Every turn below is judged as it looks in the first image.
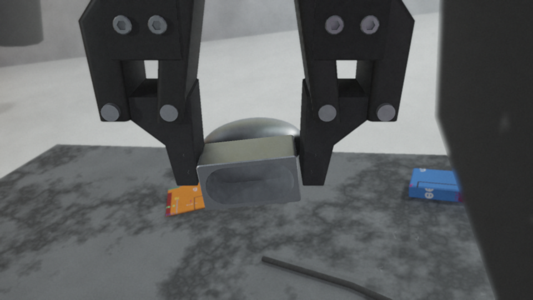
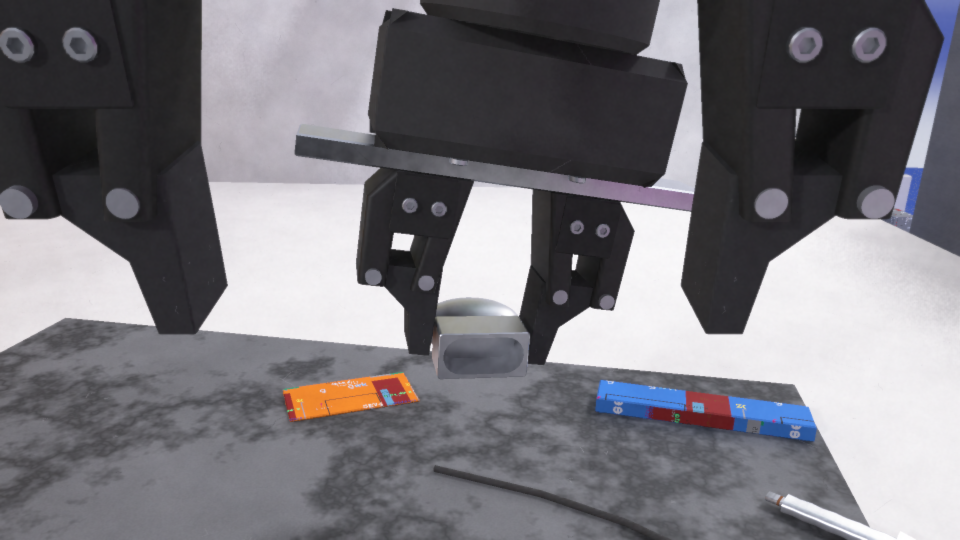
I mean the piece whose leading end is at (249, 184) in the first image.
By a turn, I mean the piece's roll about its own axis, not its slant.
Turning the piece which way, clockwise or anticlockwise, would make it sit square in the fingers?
clockwise
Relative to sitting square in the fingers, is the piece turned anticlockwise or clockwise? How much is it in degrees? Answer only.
7° anticlockwise
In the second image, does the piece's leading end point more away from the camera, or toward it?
toward
